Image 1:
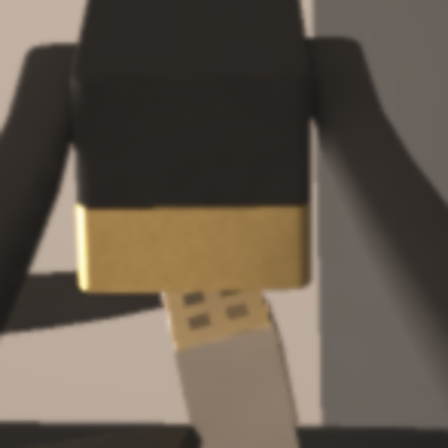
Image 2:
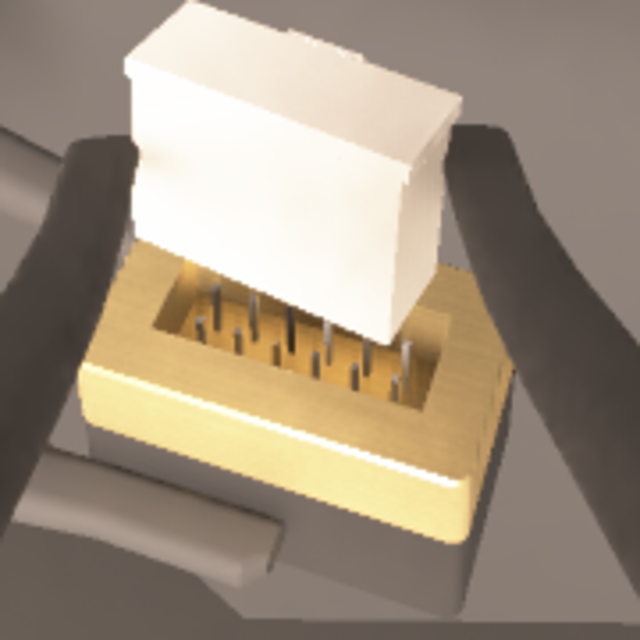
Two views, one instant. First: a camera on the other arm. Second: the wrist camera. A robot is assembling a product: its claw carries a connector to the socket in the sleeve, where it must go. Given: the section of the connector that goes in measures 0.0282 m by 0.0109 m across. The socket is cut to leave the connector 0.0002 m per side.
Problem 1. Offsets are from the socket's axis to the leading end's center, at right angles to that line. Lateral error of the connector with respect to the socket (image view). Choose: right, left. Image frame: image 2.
Left
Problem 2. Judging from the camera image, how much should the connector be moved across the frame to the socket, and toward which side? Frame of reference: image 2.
1.7 mm toward the right
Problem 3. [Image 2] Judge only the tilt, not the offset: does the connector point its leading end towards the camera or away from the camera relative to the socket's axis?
Towards
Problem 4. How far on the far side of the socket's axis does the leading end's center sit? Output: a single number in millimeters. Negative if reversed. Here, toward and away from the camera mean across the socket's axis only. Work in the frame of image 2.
1.2
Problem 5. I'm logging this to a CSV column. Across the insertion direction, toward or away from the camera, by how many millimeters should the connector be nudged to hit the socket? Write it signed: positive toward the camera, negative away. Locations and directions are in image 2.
1.2
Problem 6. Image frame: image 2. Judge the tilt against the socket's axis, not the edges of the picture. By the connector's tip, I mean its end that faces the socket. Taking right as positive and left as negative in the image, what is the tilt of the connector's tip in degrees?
-4°
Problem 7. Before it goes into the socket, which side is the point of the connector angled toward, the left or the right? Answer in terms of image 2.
It's angled toward the left.
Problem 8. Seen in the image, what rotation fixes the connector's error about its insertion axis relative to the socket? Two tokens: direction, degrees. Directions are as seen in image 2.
anticlockwise 9
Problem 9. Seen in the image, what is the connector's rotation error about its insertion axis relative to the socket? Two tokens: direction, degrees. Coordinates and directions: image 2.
clockwise 9
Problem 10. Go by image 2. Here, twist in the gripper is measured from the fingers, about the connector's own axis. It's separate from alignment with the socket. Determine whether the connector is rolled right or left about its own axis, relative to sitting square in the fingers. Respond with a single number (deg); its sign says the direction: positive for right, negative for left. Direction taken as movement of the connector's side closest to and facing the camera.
-30
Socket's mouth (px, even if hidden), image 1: (197, 182)
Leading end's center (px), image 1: (203, 260)
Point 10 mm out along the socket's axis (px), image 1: (199, 258)
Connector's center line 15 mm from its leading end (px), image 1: (226, 370)
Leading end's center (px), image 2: (283, 255)
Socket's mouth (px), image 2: (302, 322)
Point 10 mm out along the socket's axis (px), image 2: (300, 258)
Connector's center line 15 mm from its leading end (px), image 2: (289, 134)
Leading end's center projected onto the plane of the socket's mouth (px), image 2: (285, 312)
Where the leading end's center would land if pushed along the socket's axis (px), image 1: (201, 192)
